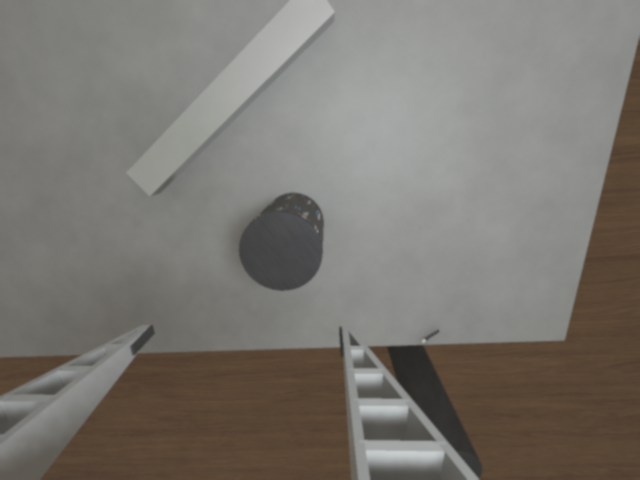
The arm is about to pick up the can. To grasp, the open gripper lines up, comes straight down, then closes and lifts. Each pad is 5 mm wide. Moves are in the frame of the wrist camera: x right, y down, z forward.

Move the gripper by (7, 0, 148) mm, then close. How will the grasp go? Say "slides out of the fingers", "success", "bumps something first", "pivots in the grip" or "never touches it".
never touches it

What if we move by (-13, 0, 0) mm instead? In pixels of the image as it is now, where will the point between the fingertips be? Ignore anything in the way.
(220, 329)

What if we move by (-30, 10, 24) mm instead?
(205, 334)

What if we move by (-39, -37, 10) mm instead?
(179, 256)

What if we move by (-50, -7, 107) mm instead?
(220, 284)
